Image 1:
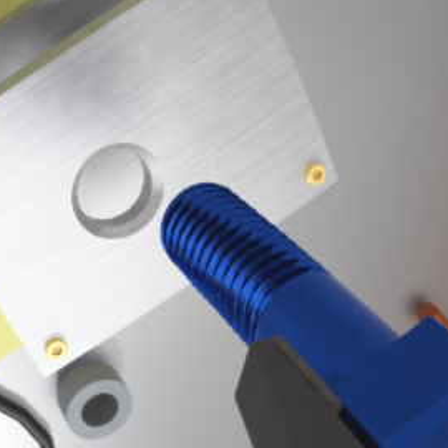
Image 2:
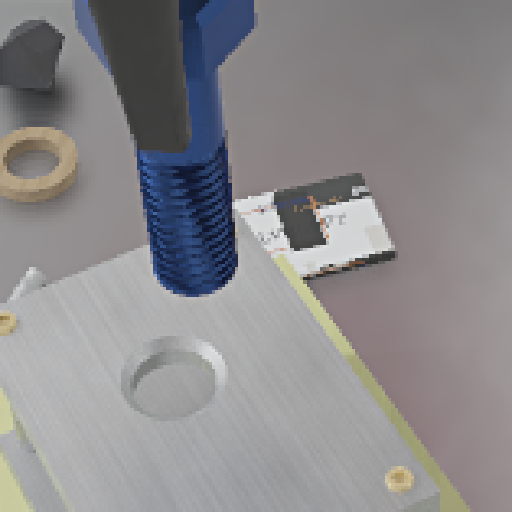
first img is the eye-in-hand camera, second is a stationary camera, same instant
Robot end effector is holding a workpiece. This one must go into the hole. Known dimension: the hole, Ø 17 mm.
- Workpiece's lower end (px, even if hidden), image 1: (199, 224)
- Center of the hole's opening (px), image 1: (118, 191)
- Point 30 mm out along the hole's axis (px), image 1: (180, 250)
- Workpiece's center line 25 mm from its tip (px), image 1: (271, 293)
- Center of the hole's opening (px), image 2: (173, 377)
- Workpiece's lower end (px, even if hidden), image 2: (195, 266)
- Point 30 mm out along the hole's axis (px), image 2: (162, 276)
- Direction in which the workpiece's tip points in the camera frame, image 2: [0.04, 0.70, 0.71]
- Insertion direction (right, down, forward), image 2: [0.02, 0.70, 0.71]
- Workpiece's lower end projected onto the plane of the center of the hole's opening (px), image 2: (206, 381)
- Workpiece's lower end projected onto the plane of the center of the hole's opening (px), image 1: (124, 160)

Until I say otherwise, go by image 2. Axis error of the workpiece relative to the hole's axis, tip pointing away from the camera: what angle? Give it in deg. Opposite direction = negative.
0

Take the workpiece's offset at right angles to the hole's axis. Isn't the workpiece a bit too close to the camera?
Yes

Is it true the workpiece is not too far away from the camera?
Yes
